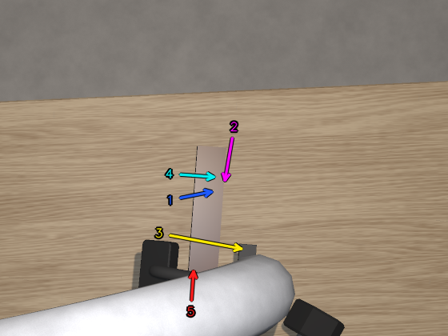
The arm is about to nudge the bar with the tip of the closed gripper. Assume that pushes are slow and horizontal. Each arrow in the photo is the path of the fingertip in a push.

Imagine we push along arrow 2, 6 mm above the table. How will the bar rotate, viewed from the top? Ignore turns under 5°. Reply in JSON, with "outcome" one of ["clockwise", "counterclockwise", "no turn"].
{"outcome": "no turn"}
